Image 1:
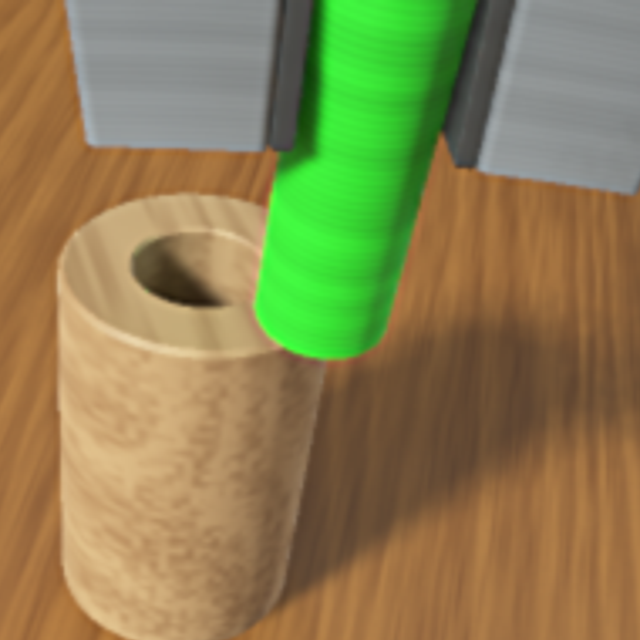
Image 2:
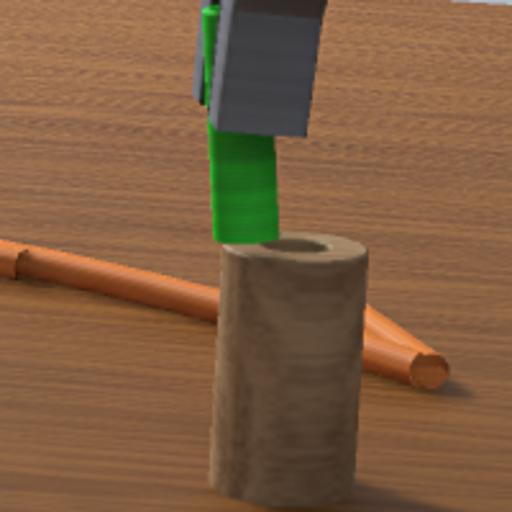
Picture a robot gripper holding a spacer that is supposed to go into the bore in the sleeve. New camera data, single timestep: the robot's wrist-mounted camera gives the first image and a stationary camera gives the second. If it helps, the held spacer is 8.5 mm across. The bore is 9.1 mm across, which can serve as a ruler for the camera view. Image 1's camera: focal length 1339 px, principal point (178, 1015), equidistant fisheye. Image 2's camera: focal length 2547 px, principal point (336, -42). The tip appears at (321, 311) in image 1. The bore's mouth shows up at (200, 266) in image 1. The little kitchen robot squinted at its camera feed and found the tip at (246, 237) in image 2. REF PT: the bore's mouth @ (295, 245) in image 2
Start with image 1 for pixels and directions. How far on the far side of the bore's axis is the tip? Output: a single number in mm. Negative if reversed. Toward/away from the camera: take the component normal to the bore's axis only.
-7
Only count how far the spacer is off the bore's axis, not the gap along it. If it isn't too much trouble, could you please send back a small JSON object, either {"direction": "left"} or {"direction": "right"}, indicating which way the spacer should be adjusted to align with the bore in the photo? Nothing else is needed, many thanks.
{"direction": "left"}
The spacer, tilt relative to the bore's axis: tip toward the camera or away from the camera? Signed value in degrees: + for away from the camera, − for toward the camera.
6
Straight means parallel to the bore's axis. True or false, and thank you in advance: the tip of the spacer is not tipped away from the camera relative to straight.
False
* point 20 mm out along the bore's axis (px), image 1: (223, 13)
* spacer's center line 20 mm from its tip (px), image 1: (374, 63)
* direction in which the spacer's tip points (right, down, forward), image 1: [-0.06, 0.26, 0.96]
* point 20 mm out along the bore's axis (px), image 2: (305, 93)
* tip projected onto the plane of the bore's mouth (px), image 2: (245, 256)
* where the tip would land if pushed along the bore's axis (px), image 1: (316, 339)
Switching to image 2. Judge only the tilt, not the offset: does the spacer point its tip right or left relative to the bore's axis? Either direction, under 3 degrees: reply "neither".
right
